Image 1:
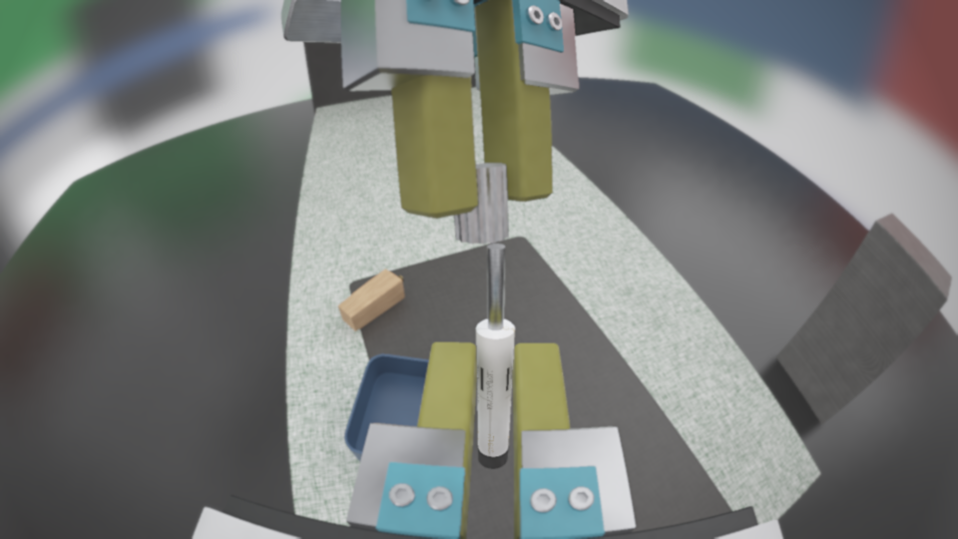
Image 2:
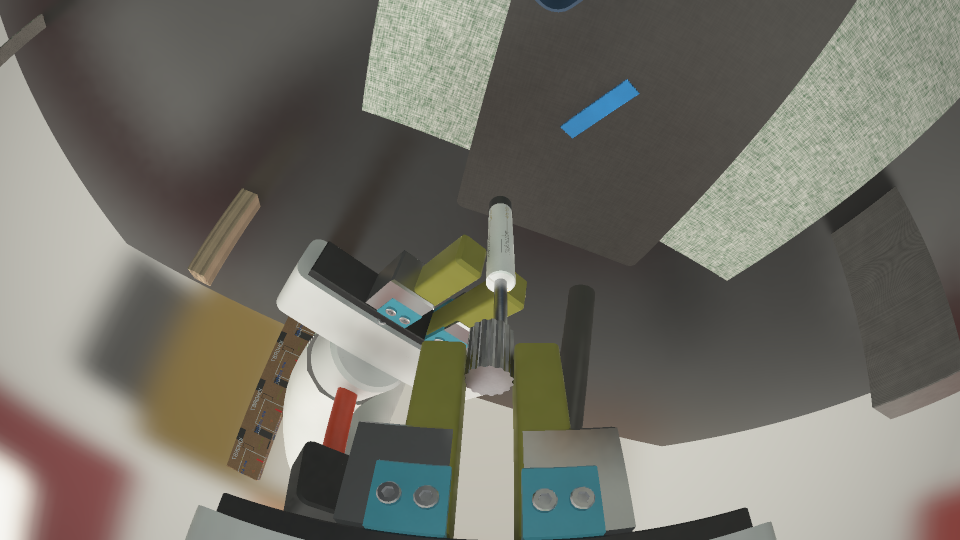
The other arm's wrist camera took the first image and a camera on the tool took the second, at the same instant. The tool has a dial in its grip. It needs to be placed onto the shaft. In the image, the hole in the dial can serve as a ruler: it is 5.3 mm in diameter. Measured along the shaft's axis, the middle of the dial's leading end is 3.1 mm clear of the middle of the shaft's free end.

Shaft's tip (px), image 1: [496, 246]
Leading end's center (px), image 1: [482, 236]
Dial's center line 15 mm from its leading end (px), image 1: [479, 181]
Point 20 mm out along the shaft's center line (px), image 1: [495, 174]
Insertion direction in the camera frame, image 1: [0.02, 0.92, 0.40]
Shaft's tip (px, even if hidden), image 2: [500, 332]
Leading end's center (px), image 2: [491, 334]
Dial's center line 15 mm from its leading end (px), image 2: [489, 370]
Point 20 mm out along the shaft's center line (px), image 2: [499, 381]
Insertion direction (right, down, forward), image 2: [0.06, -0.64, 0.77]
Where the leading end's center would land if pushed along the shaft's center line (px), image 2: [491, 327]
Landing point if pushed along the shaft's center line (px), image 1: [482, 246]

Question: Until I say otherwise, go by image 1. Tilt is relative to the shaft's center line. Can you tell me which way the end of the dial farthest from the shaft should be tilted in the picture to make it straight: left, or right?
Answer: Right

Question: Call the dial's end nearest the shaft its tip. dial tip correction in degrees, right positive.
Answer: -2

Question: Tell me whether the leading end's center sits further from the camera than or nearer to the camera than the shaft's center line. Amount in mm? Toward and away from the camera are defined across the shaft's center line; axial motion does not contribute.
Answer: 0 mm

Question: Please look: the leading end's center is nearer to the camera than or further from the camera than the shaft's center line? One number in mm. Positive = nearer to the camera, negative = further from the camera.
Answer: 0
